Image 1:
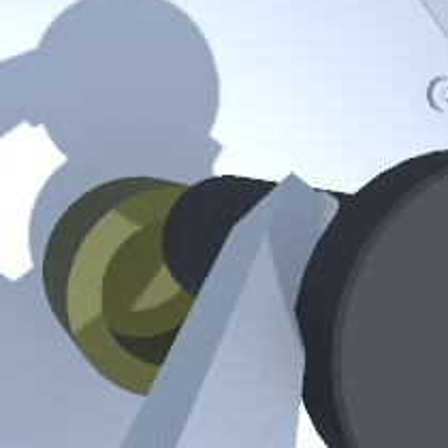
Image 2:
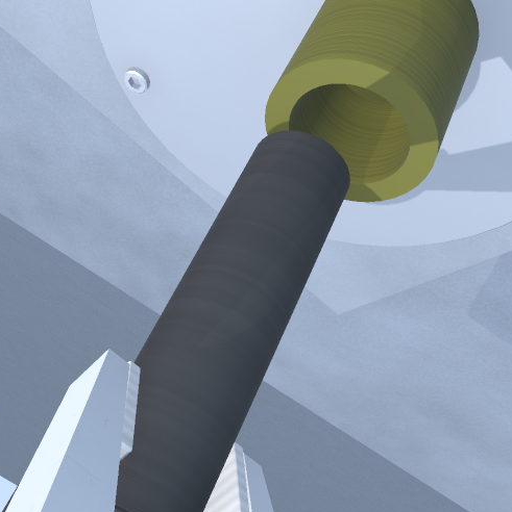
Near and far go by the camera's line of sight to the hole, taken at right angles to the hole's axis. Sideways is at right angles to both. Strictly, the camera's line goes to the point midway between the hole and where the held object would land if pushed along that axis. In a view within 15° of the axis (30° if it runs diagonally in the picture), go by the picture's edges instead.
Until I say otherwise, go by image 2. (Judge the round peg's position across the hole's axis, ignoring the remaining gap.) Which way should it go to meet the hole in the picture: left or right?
Right
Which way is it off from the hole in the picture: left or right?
Left
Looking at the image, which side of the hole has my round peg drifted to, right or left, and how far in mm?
Left, 5.0 mm
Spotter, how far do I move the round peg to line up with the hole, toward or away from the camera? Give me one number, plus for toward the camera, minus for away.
+9.2 mm
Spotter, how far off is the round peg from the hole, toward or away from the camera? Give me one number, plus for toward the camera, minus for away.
-9.2 mm
